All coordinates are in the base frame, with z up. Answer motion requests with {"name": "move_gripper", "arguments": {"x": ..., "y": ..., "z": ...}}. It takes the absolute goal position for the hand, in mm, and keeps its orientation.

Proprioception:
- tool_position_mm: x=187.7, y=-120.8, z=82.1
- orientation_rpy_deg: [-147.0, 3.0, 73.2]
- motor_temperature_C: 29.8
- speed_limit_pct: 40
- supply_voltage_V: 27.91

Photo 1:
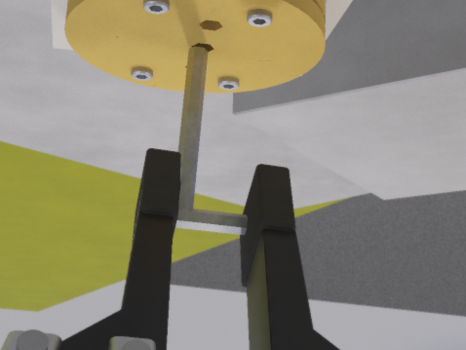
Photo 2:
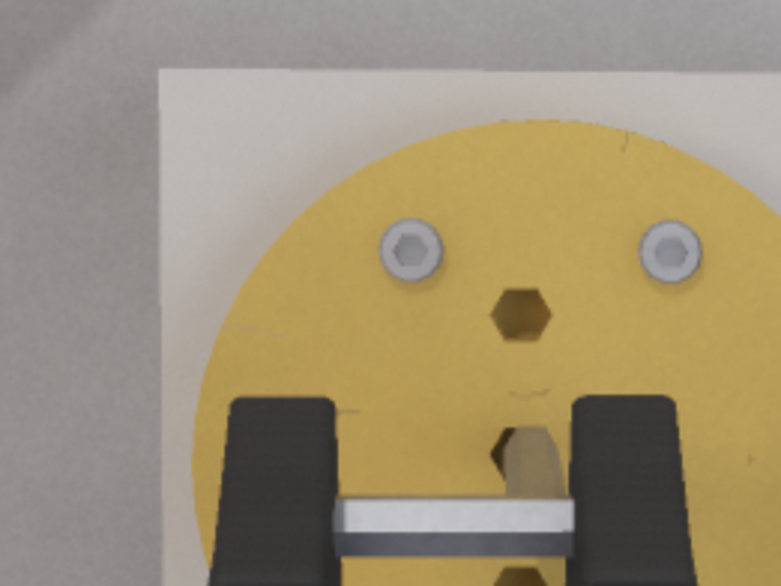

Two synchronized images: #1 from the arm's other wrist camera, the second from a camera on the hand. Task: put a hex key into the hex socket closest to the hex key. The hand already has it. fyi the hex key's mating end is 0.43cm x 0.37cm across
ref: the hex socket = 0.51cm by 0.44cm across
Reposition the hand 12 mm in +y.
{"name": "move_gripper", "arguments": {"x": 187.7, "y": -108.8, "z": 82.1}}
